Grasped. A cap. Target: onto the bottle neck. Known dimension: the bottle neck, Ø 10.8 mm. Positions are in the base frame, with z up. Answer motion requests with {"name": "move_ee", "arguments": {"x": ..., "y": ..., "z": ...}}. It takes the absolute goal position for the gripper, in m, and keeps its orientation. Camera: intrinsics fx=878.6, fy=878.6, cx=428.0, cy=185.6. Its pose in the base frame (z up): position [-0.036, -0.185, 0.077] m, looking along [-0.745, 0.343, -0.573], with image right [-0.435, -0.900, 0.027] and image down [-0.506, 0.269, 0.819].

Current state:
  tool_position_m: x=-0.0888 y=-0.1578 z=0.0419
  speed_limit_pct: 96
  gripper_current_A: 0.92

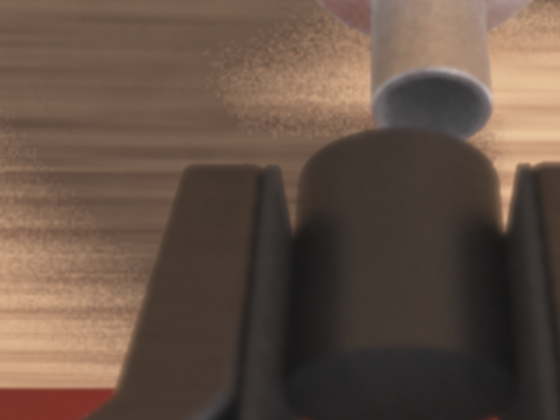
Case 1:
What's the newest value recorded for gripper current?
0.92 A

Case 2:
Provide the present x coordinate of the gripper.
-0.0888 m

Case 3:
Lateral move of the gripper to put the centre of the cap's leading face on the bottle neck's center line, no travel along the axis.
{"name": "move_ee", "arguments": {"x": -0.0920, "y": -0.1594, "z": 0.0419}}
